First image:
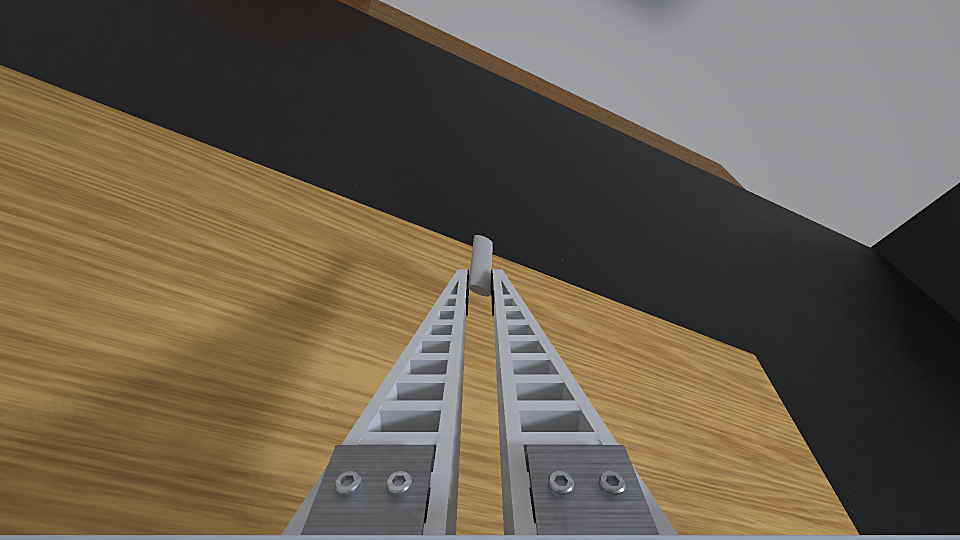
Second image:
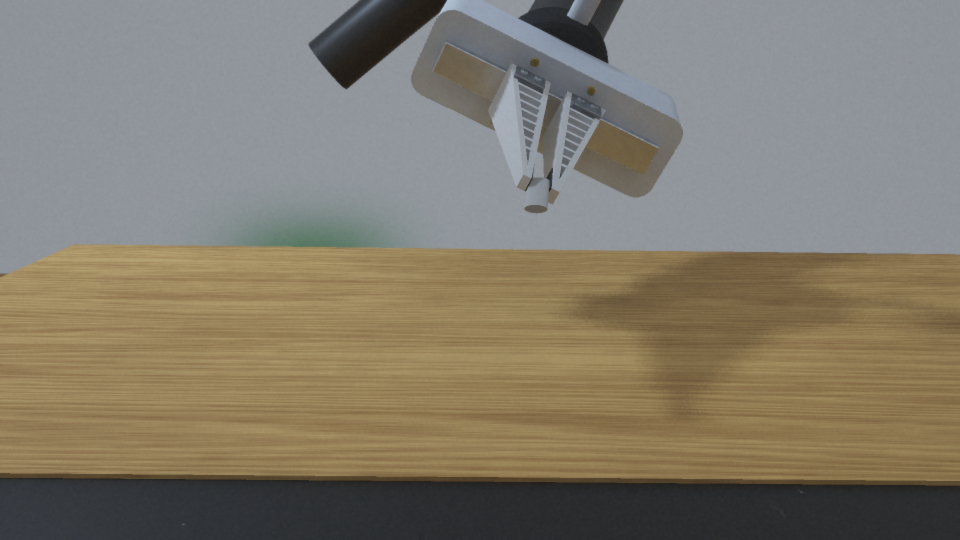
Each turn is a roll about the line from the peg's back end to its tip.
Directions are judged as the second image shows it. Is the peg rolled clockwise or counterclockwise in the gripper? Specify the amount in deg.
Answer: 26 degrees counterclockwise
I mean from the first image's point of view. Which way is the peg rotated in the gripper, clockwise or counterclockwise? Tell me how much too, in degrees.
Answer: 26 degrees clockwise
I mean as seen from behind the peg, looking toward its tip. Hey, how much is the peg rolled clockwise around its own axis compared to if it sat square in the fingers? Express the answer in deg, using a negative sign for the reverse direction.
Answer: 26
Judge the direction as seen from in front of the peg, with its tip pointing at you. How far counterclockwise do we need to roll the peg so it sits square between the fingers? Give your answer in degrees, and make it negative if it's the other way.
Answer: -26
